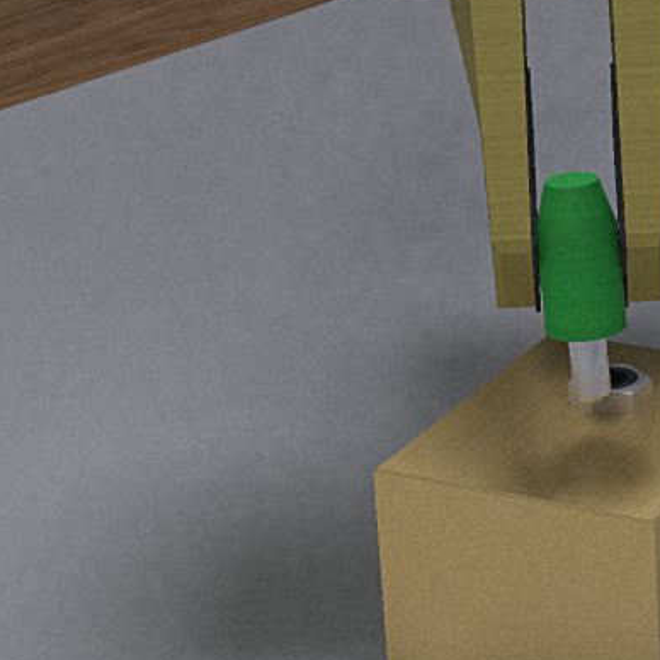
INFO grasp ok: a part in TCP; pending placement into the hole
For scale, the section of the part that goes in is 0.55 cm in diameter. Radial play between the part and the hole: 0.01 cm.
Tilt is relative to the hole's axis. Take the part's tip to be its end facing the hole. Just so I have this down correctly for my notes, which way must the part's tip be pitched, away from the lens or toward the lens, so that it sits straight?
Away

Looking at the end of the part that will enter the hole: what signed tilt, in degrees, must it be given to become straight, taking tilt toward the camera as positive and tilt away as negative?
-4.1°

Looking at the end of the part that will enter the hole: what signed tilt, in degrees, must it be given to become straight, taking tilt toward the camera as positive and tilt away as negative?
-4.1°

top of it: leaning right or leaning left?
left

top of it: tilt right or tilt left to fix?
right

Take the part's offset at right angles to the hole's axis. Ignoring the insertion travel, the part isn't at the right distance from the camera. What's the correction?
Move it farther from the camera.

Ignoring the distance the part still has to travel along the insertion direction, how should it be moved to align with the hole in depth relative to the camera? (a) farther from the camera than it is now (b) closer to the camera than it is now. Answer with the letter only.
a

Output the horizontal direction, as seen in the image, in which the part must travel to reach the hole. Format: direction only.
right

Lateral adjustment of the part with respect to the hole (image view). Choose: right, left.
Right

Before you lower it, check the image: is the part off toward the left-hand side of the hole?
Yes
